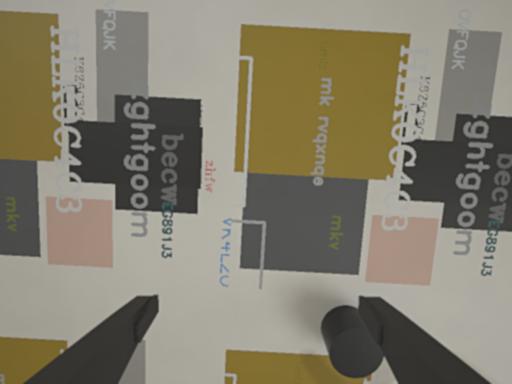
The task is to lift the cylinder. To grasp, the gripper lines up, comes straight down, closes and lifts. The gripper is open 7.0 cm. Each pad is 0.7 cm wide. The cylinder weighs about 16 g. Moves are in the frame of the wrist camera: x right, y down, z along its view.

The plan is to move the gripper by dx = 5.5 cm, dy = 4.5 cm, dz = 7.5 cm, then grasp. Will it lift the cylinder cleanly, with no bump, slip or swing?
Yes

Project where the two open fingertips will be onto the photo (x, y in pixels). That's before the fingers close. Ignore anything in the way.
(291, 336) and (412, 337)
